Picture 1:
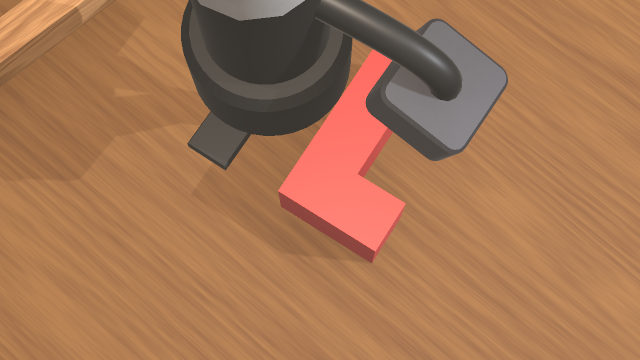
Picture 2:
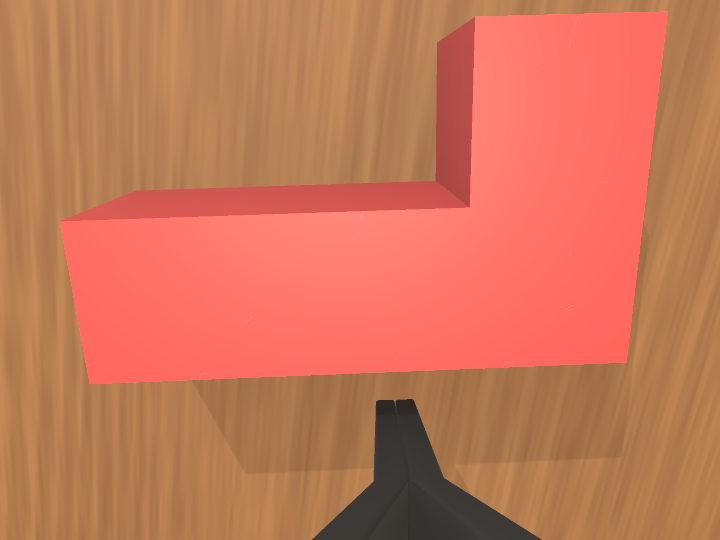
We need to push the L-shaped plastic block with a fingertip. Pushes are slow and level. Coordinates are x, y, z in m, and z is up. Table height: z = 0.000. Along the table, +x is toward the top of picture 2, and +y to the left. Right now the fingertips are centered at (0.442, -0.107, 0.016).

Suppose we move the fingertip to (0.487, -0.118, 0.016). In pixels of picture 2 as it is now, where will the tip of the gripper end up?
(451, 250)

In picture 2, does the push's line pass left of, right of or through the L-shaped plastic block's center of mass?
Right of it

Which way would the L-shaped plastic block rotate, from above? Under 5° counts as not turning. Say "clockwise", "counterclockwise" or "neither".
counterclockwise
